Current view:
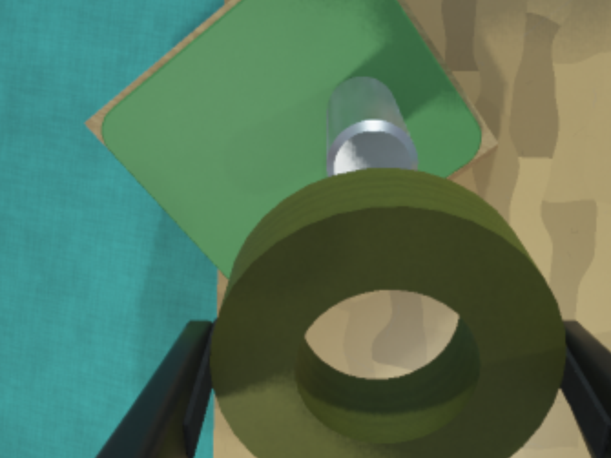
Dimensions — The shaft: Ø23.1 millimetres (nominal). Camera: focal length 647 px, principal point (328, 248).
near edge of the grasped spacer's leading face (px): (353, 169)
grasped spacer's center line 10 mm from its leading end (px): (384, 351)
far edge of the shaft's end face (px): (378, 203)
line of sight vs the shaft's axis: 18°
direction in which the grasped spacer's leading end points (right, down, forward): [0.00, -0.42, 0.91]
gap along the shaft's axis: 71 mm
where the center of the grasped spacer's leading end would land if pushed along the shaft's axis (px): (358, 165)
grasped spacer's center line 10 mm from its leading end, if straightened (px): (384, 351)

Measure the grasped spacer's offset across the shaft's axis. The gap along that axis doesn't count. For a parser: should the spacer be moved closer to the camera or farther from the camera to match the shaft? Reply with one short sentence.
It should be moved farther from the camera.
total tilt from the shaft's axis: 0°
